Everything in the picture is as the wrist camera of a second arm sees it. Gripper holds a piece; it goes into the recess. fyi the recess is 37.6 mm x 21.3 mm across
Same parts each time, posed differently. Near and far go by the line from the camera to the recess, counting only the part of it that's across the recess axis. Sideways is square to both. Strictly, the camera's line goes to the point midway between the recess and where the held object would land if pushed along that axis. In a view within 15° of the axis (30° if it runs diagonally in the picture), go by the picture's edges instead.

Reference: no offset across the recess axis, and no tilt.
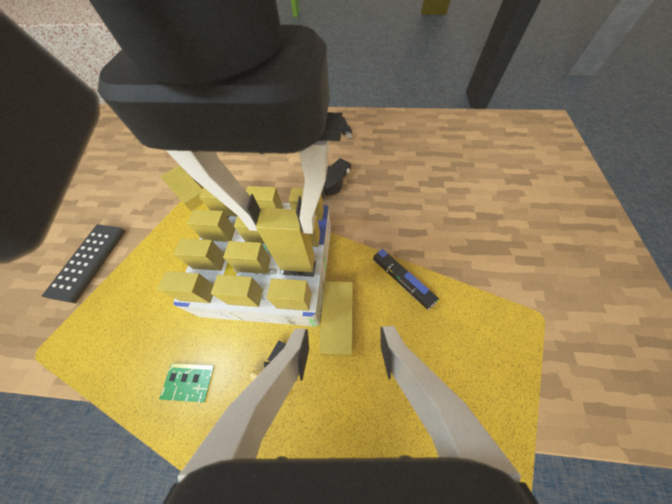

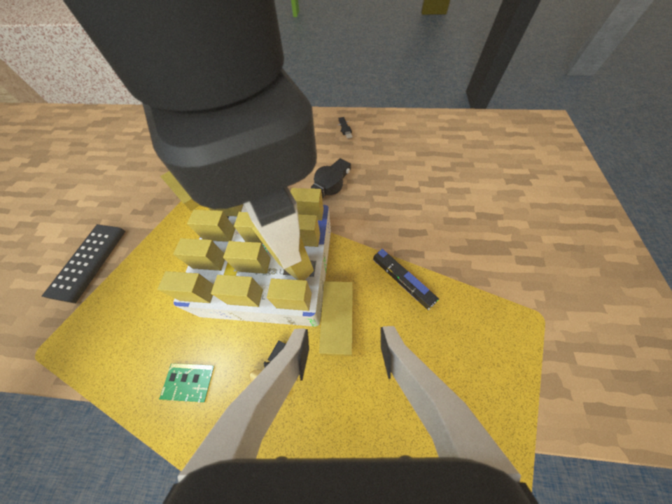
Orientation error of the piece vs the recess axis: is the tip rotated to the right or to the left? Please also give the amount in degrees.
2° right
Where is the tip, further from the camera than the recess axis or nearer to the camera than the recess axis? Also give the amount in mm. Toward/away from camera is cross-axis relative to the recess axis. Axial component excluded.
3.4 mm nearer
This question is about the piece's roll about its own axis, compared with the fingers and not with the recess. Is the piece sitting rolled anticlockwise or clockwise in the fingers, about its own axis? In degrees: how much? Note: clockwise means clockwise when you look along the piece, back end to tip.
22° anticlockwise
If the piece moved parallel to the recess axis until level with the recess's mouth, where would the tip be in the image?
(297, 271)

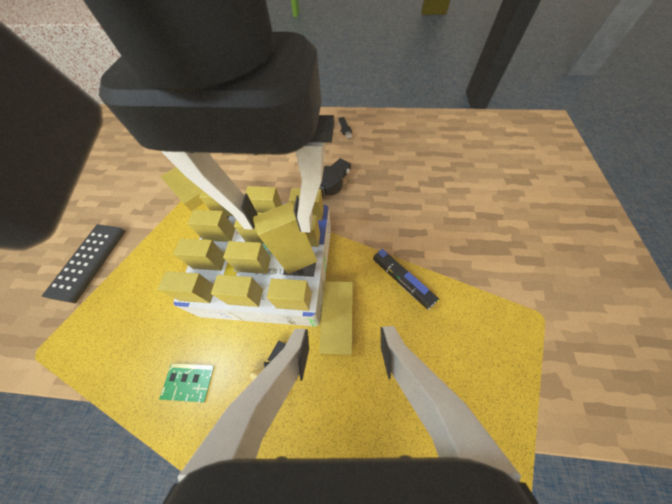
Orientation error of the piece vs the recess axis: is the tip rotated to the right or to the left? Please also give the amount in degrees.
5° right
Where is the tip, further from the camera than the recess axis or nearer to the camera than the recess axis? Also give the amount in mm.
3.7 mm further
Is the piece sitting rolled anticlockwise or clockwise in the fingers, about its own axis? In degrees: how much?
28° anticlockwise
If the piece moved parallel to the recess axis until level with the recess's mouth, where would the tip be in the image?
(301, 264)
